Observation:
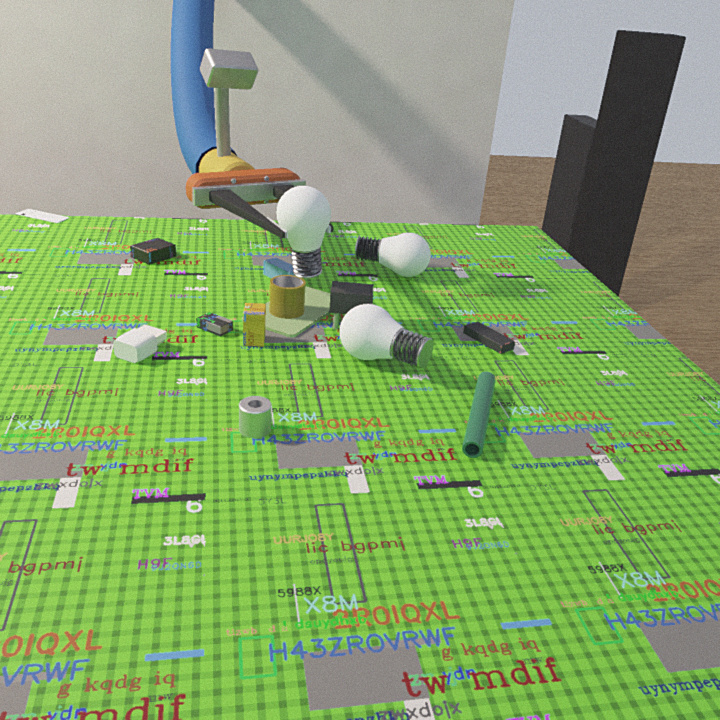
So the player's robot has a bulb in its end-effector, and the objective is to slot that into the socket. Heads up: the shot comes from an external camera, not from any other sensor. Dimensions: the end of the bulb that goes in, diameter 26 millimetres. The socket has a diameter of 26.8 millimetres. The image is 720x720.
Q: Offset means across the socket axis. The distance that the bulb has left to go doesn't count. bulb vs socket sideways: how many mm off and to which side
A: 17 mm, right

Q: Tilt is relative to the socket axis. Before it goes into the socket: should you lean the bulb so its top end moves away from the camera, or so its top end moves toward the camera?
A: away

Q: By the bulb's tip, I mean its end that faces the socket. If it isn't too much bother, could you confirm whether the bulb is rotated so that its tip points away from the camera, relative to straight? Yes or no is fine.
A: Yes

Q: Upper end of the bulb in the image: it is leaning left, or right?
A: left

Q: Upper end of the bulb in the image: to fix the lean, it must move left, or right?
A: right

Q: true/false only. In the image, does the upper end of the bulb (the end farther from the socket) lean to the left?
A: true
